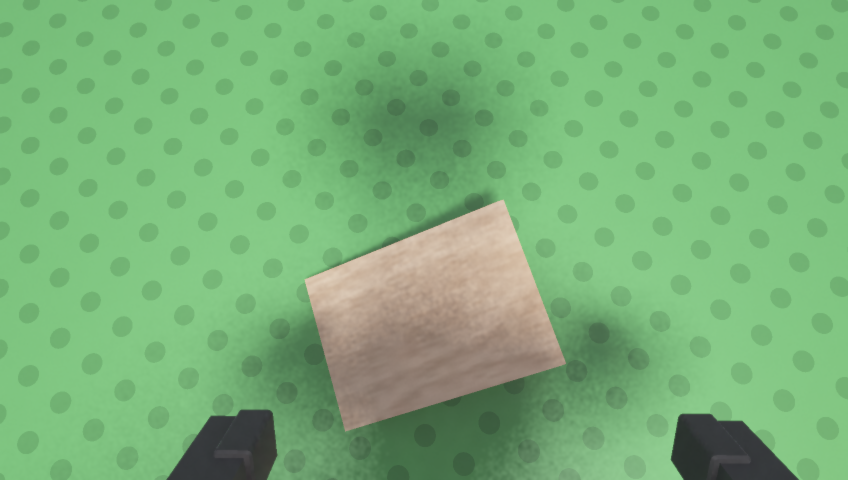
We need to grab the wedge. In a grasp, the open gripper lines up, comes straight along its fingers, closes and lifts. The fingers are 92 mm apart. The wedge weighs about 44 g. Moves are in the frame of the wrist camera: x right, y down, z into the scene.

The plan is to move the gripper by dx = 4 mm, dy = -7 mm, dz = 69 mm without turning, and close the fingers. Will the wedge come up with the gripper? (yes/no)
no

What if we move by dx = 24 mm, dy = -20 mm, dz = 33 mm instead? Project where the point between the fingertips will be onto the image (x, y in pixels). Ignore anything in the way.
(540, 324)

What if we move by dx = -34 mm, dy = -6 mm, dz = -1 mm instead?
(328, 409)

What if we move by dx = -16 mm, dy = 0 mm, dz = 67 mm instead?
(412, 361)
